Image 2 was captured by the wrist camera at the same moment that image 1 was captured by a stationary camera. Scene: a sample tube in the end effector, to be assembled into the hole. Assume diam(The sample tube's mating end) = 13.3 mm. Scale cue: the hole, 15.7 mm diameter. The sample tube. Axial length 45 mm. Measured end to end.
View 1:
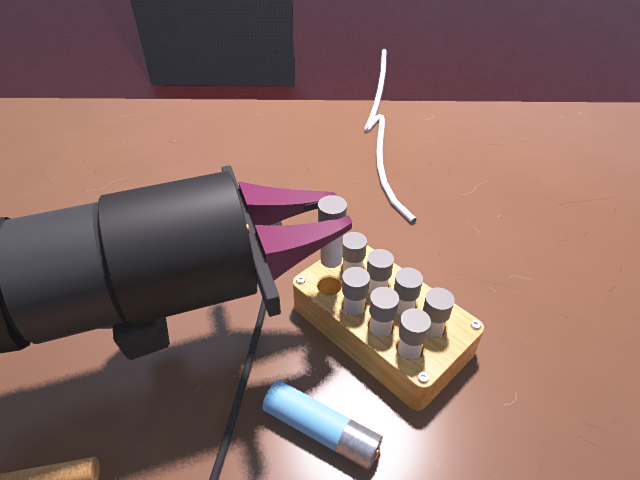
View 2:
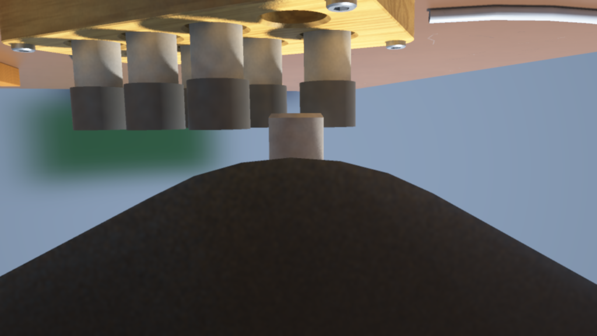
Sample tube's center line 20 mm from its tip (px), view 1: (331, 237)
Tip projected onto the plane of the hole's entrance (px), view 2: (294, 20)
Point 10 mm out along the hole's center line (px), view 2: (294, 63)
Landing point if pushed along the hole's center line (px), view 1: (330, 284)
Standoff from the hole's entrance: 22 mm
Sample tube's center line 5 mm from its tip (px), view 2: (296, 134)

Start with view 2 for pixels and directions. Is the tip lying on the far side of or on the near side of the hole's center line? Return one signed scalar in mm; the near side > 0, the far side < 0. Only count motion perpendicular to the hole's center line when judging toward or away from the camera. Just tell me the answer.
-1
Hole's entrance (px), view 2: (293, 19)
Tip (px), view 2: (296, 113)
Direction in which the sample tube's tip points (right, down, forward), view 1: [0.00, 0.72, 0.69]

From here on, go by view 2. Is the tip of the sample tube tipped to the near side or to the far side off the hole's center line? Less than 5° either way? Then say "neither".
neither
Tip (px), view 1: (331, 261)
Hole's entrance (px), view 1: (329, 285)

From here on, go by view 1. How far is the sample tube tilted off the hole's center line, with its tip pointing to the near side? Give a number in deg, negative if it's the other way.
-0.4
